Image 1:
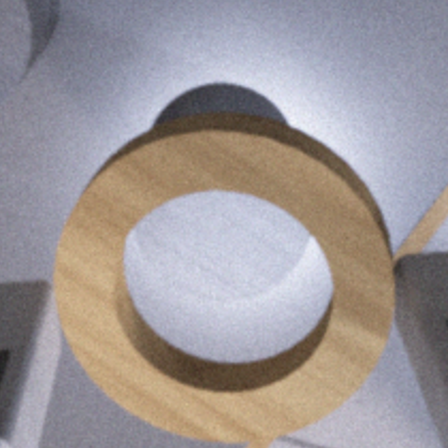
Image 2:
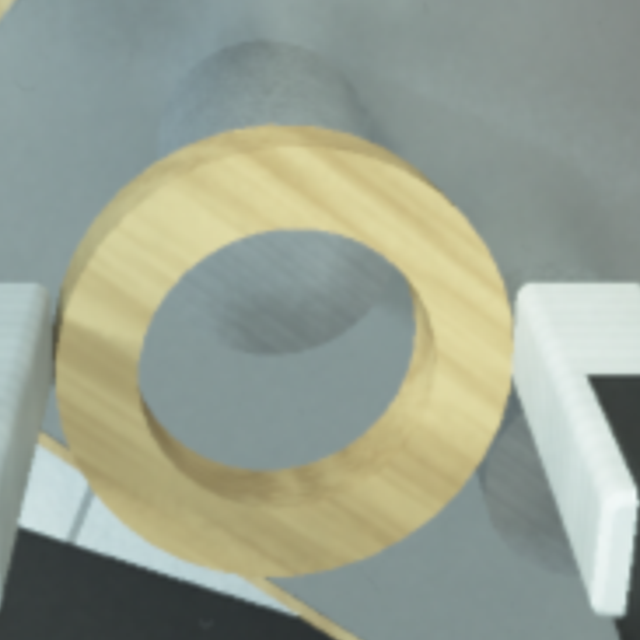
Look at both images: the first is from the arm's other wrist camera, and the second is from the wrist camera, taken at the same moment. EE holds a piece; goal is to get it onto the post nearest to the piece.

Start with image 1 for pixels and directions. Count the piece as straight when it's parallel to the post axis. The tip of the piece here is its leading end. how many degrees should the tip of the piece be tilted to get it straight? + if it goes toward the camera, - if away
-3.9°

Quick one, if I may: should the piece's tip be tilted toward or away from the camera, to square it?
Away

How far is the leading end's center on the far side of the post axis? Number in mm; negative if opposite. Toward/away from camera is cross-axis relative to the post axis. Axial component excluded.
-0.4

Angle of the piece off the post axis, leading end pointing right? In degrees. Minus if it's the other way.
7.0

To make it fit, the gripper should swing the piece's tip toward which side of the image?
Left
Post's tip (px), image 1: (223, 218)
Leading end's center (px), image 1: (228, 268)
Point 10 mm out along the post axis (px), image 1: (224, 249)
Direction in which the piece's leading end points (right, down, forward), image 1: [0.13, -0.41, 0.90]
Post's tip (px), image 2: (272, 242)
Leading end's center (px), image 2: (275, 339)
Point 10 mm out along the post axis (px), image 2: (276, 295)
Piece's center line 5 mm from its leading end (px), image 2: (287, 368)
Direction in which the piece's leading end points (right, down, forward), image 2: [-0.13, -0.34, 0.93]
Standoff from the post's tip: 16.5 mm
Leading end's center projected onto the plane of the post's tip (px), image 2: (268, 247)
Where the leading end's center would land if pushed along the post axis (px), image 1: (225, 214)

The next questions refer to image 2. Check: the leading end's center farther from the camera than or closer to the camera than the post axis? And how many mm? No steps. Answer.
0.3 mm farther
